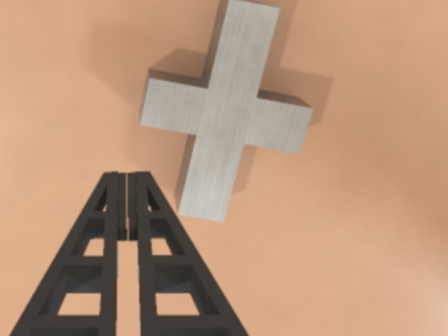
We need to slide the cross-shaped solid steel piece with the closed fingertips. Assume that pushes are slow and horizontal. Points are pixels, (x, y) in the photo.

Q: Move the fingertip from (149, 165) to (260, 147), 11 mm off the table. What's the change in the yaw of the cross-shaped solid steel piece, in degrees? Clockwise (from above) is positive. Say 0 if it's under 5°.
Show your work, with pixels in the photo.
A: In the photo, it goes mostly right.
The center of mass is at (222, 110).
The push's line passes below the center of mass.
Pushing right, below the center of mass, turns it counterclockwise.
Answer: -44
